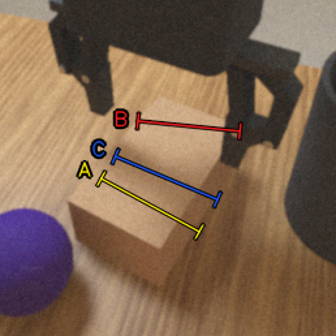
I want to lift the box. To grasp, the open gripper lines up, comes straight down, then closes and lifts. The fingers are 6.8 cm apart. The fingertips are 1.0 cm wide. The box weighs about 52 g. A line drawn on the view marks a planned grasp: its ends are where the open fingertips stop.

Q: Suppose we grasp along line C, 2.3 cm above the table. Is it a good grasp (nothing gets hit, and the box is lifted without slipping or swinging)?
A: Yes.
